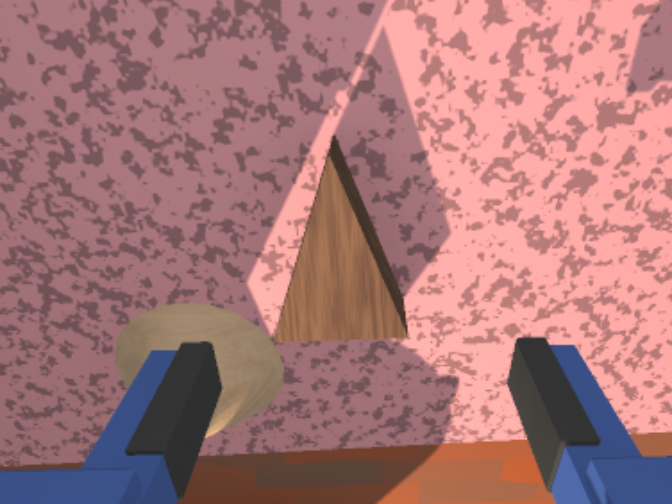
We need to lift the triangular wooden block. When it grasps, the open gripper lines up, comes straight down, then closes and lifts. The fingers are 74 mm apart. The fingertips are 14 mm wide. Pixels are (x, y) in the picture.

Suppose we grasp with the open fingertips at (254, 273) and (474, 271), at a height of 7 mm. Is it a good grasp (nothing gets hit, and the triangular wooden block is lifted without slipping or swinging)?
Yes.
